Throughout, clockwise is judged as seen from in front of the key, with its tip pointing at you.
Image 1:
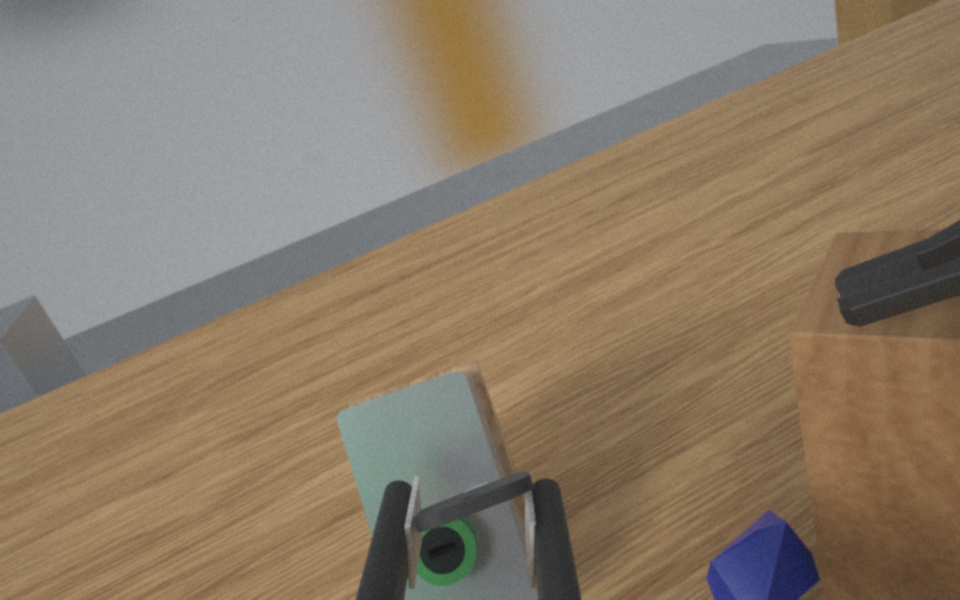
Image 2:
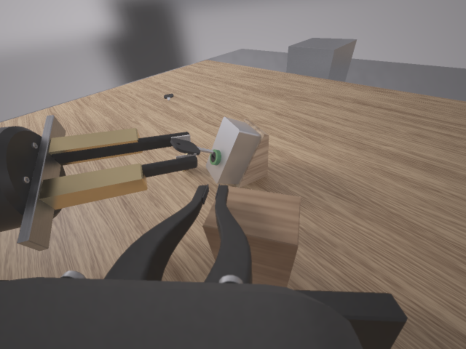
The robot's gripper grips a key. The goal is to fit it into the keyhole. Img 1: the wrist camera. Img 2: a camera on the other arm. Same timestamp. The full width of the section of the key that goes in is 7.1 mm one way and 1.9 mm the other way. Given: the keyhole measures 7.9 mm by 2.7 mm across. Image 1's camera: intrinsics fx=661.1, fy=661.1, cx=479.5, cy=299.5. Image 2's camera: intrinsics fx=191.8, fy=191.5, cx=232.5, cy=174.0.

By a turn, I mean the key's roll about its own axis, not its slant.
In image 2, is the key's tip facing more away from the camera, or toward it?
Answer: away
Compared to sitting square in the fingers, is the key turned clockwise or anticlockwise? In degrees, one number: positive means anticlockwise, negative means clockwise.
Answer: -19
